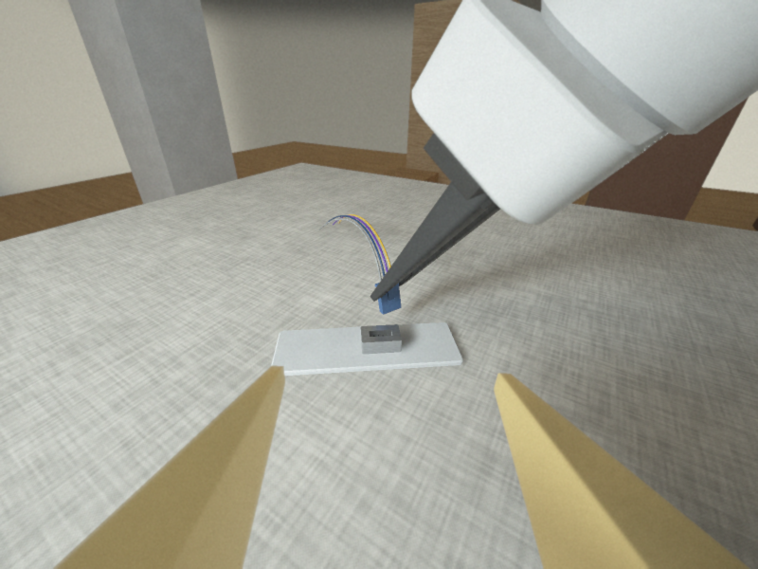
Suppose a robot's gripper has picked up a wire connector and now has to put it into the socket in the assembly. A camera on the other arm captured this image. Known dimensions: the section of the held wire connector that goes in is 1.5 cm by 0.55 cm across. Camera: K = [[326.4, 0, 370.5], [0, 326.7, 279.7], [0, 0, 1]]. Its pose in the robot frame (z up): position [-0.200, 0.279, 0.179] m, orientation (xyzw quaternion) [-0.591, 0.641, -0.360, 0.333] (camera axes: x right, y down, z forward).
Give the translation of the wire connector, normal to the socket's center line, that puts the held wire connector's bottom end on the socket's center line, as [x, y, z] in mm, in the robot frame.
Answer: [-21.7, 9.4, 0.0]

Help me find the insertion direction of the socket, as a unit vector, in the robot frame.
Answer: [0.00, 0.00, -1.00]

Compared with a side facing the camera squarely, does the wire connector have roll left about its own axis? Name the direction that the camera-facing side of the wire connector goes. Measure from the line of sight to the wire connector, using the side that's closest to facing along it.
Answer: no

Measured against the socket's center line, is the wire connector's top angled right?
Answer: no

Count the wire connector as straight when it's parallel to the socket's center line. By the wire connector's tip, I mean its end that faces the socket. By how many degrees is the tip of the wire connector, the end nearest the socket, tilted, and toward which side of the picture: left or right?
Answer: 8.0° to the right

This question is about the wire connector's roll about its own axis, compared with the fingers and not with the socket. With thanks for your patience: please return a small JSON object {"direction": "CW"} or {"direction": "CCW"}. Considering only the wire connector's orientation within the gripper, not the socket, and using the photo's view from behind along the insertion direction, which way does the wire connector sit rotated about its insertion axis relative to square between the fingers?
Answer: {"direction": "CW"}

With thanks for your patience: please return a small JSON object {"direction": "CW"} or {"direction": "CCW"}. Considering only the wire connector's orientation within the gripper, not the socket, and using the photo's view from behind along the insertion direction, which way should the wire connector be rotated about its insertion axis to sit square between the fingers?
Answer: {"direction": "CCW"}

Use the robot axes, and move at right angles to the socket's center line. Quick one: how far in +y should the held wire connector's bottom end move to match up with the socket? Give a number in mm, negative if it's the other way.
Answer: 9

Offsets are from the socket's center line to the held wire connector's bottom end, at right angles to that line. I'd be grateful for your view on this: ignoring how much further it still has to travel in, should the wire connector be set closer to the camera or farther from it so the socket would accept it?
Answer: closer

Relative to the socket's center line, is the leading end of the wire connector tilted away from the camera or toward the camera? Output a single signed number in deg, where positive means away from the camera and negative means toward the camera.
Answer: -6.0

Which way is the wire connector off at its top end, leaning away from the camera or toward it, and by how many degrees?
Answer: Away from the camera, 6.0°

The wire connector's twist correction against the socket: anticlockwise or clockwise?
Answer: The twist correction is clockwise.

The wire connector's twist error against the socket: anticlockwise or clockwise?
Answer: The twist error is anticlockwise.

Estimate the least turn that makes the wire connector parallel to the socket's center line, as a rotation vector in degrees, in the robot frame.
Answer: [7, -7, 0]

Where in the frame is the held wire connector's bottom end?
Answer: [390, 310]

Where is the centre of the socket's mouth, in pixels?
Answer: [380, 333]

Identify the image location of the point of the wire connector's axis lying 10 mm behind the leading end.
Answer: [389, 297]

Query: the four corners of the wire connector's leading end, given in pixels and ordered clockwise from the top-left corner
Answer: [379, 311], [397, 305], [401, 308], [383, 315]

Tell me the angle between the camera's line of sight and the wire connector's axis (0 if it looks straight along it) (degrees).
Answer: 59.8

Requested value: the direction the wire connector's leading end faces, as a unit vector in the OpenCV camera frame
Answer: [0.13, 0.90, 0.42]

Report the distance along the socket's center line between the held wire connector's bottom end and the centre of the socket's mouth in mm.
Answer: 3 mm

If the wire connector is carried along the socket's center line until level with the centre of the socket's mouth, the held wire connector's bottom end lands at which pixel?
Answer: [390, 312]
